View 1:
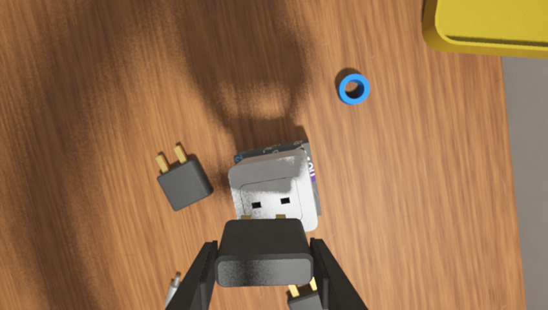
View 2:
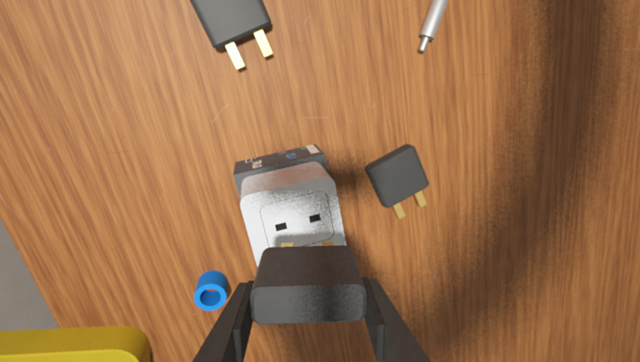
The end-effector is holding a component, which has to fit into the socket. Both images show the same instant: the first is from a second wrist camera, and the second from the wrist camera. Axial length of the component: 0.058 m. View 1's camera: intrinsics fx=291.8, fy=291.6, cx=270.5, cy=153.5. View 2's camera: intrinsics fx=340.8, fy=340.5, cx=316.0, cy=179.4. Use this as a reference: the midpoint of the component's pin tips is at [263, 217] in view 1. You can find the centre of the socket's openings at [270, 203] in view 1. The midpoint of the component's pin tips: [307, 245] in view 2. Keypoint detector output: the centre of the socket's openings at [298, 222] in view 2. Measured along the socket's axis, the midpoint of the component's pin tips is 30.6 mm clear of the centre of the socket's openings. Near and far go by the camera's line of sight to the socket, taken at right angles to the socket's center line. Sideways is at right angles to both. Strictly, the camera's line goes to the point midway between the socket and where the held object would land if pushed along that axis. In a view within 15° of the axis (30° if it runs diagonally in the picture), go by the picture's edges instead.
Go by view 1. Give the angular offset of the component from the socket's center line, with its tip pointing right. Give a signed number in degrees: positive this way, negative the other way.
-10
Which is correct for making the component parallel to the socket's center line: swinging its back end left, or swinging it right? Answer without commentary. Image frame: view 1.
left
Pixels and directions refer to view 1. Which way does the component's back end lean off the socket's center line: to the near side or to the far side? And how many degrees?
far side, 1°
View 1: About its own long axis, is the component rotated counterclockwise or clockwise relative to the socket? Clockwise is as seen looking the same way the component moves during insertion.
clockwise
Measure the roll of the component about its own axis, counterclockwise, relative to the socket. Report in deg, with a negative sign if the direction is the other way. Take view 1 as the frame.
-10
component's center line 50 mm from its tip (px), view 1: [264, 261]
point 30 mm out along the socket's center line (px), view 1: [265, 217]
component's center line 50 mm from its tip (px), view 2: [308, 295]
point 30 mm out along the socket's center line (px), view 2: [305, 244]
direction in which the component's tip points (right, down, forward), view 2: [-0.03, -0.22, 0.98]
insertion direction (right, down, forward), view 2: [-0.18, -0.29, 0.94]
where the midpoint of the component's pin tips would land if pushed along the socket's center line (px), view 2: [299, 222]
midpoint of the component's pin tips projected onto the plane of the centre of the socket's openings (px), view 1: [269, 202]
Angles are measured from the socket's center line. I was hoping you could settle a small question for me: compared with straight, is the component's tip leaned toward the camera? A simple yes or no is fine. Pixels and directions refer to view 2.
No
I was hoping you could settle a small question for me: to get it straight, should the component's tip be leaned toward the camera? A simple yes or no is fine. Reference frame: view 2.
Yes
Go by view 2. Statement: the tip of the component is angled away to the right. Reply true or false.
true
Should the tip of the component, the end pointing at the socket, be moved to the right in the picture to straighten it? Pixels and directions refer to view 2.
No
